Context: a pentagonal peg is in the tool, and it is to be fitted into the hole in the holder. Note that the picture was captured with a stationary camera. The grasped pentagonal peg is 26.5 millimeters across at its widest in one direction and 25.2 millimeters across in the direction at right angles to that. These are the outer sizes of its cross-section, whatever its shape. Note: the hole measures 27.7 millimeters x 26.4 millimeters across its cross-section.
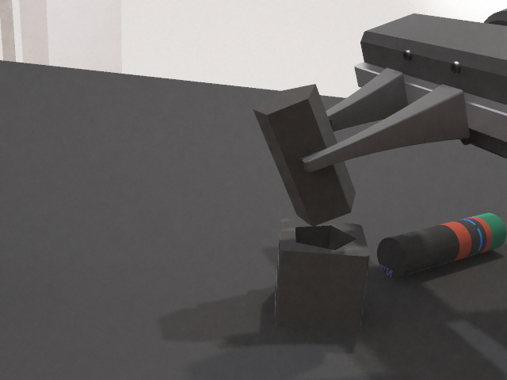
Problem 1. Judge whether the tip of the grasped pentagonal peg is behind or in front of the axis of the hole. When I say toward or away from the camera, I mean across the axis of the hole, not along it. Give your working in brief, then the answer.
Tip at [327, 208], hole at [322, 236]
Gap along the axis ≈ 15.4 mm
Pushed straight in, it lands at [324, 242]
Its miss has a component of 5.7 px toward the viewer
Scale that way ≈ 0.9 px/mm
Offset = 5.7 / 0.9 = 6.3 mm
=> In front

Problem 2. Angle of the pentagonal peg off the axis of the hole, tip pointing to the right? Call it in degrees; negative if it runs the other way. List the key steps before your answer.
Tip at [327, 208]
50 mm back along its center line: [284, 99]
If it were straight, that would be at [339, 88]
The difference has a component of 52.6 px to the left
At about 2.58 px/mm, that's 52.6 / 2.58 = 20.4 mm
Its top leans asin(20.4 / 50) = 24° that way, so its tip points to the right
=> 24

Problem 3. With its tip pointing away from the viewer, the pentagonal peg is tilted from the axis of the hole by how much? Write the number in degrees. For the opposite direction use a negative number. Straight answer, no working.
8

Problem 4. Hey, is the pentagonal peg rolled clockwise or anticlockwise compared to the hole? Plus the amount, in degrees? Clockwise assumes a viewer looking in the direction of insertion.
Anticlockwise, 23°

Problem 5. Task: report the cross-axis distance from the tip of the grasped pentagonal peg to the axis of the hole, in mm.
6.3 mm
